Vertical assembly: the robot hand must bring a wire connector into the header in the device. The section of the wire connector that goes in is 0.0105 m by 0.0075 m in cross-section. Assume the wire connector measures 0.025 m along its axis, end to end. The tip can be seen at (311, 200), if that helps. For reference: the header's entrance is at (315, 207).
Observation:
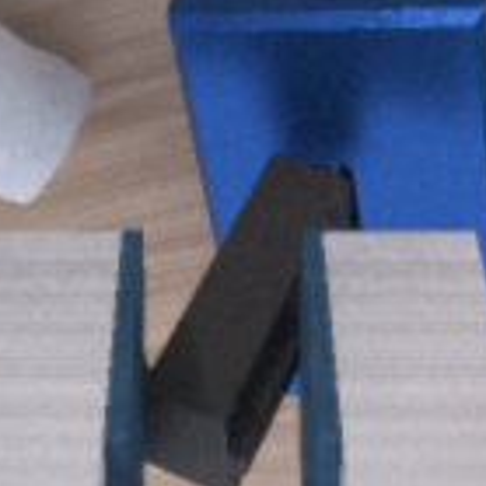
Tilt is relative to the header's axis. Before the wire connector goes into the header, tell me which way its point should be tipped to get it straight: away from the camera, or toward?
Away
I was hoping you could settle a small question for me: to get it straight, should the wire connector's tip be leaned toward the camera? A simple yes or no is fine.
No
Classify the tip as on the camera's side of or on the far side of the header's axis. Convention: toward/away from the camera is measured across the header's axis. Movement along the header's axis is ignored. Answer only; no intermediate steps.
camera's side
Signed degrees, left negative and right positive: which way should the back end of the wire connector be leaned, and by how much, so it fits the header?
+16.8°
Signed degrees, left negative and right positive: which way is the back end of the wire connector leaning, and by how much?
-16.8°
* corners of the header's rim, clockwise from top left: (265, 164), (351, 163), (365, 250), (281, 249)
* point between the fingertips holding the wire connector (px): (222, 331)
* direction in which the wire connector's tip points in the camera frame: [0.44, -0.62, 0.65]
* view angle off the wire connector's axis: 58.3°
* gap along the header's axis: 0.0054 m
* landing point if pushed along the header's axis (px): (318, 157)
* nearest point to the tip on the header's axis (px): (309, 251)
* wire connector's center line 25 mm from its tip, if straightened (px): (277, 438)
